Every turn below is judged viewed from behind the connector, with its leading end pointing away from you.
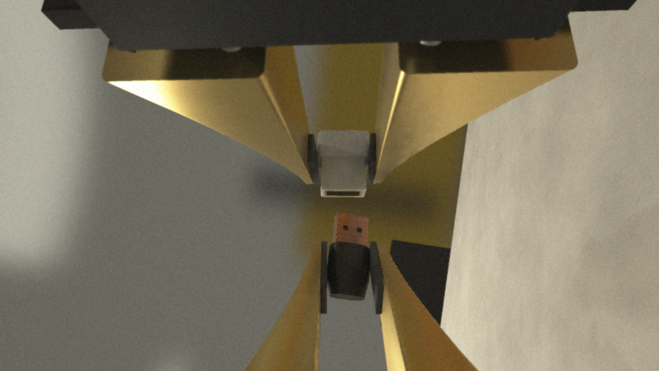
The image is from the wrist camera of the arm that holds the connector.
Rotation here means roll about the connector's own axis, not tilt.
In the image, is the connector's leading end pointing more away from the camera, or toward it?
away

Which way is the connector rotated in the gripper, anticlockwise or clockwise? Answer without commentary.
clockwise
